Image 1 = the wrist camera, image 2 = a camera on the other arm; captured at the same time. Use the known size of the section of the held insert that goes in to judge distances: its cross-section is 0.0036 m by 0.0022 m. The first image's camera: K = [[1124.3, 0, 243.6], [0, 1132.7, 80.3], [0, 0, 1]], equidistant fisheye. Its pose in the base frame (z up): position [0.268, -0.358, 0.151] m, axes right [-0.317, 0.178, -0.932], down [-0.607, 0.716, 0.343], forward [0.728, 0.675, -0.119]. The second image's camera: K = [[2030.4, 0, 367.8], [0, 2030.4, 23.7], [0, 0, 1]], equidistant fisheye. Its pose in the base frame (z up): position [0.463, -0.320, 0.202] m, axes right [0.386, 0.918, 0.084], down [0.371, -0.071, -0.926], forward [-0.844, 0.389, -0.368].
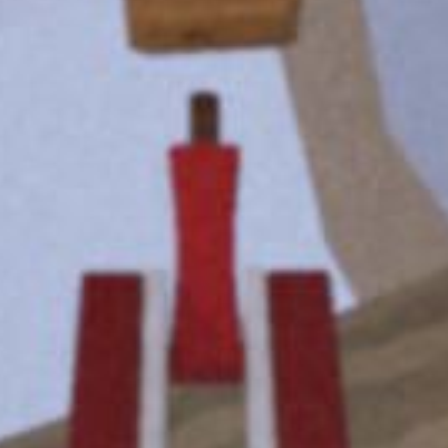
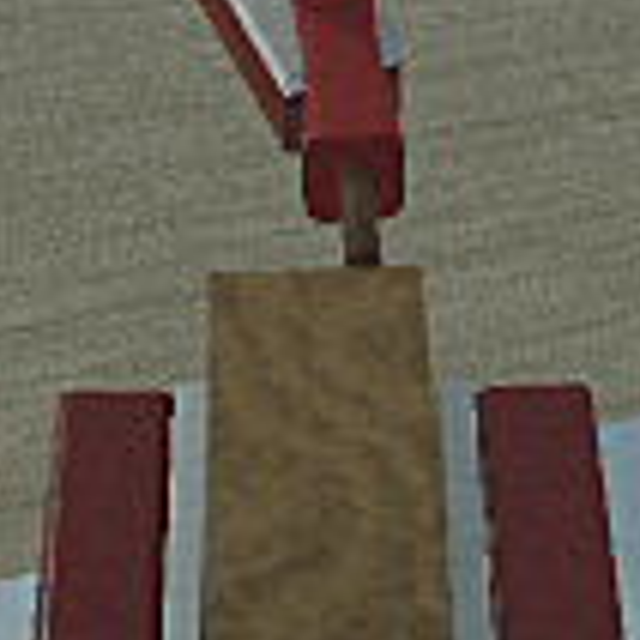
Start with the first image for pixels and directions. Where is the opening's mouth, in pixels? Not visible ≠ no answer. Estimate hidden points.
(199, 36)

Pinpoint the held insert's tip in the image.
(204, 96)

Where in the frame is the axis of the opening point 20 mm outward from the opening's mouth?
(211, 199)

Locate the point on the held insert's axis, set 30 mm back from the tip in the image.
(206, 350)

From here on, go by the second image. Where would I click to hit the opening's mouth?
(316, 338)

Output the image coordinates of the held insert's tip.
(364, 269)

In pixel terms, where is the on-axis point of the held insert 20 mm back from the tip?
(339, 54)

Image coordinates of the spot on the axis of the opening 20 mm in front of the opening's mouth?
(308, 122)

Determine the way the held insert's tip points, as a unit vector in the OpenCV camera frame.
[0.09, 0.66, -0.74]

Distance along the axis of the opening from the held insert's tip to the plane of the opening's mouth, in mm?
5.9 mm

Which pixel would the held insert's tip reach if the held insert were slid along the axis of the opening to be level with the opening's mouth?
(369, 338)

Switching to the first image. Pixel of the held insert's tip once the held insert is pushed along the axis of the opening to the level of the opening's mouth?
(200, 51)

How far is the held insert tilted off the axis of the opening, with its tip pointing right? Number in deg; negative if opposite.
3.2

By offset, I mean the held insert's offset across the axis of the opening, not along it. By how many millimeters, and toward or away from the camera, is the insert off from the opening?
3.2 mm away from the camera.

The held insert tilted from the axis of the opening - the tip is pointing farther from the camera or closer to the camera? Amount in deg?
farther, 2.4°

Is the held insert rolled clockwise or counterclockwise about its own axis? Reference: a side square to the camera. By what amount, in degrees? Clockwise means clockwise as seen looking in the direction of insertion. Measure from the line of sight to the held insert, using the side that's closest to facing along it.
Can't tell exactly from this view: somewhere between 7.0° clockwise and 39.0° counterclockwise. I'd look again from closer, or from another side.

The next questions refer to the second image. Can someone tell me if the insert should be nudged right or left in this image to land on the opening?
It should be nudged left.

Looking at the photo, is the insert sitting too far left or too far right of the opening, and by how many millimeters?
Too far right, 3.2 mm
